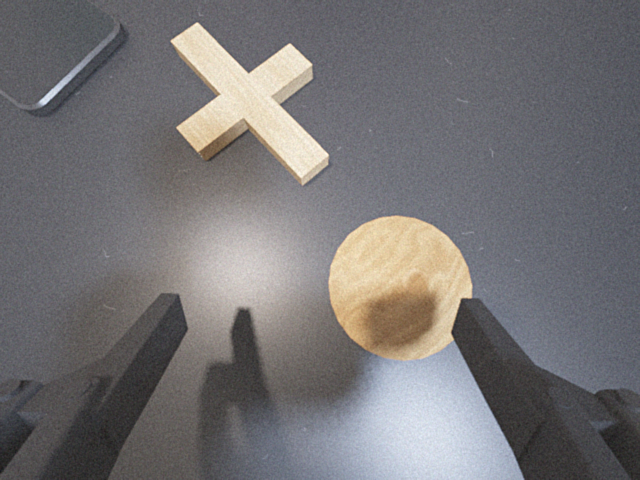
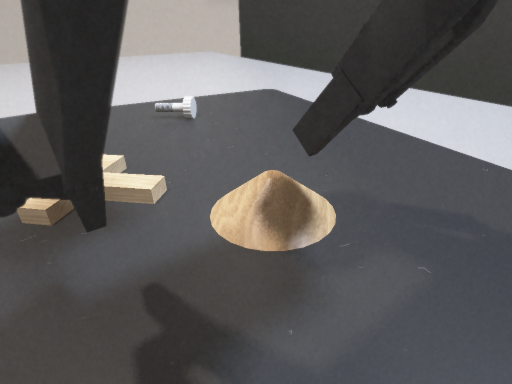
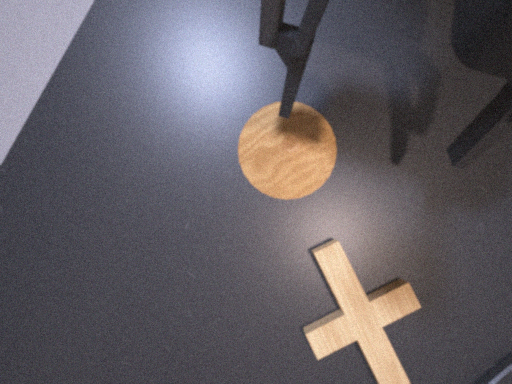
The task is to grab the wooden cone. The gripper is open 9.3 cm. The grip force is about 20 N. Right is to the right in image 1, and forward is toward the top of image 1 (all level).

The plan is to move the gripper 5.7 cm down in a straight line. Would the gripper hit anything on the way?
Yes
